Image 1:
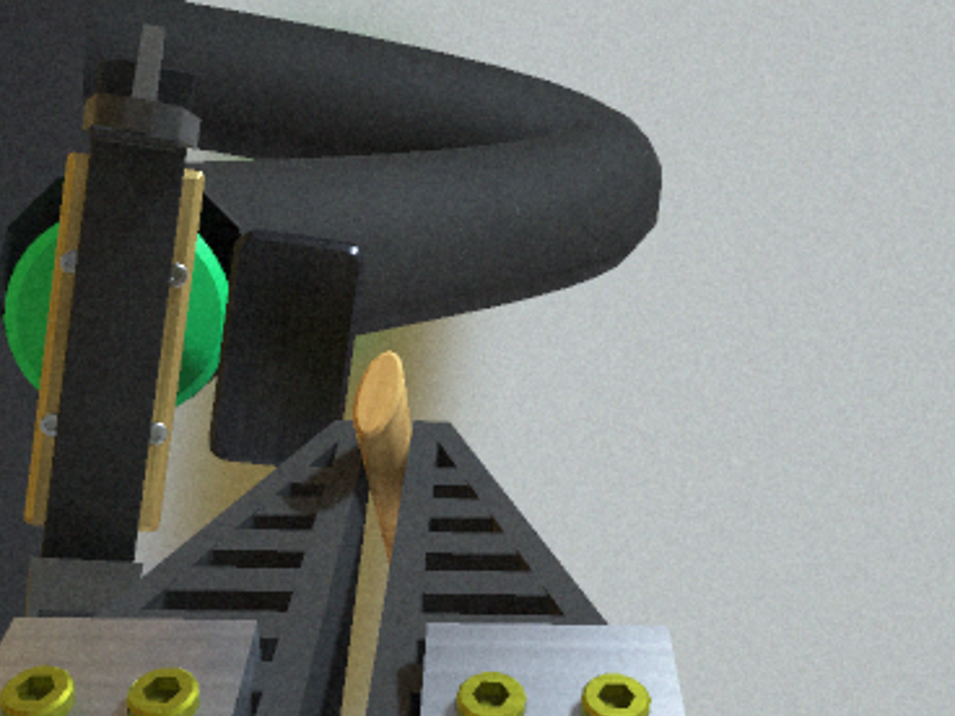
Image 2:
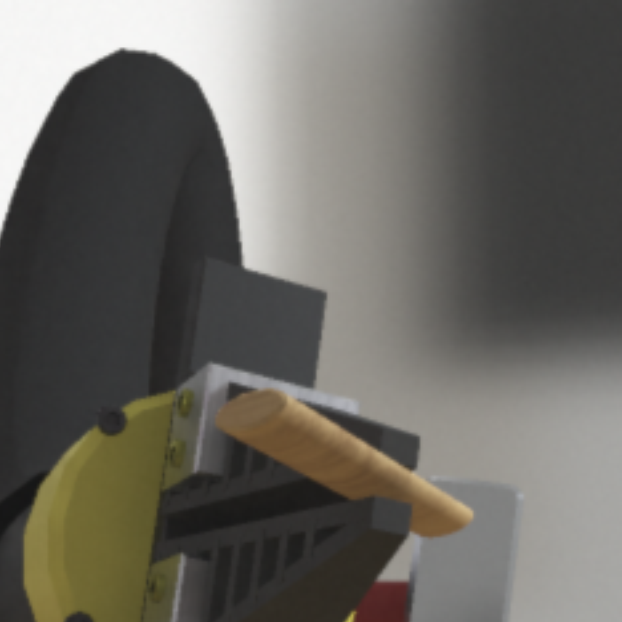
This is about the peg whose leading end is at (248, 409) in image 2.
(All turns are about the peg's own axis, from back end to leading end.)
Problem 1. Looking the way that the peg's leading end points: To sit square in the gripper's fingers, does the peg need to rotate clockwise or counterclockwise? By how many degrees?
counterclockwise, 13 degrees
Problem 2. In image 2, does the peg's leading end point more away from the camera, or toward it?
toward
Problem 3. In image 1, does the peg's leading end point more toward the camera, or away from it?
away
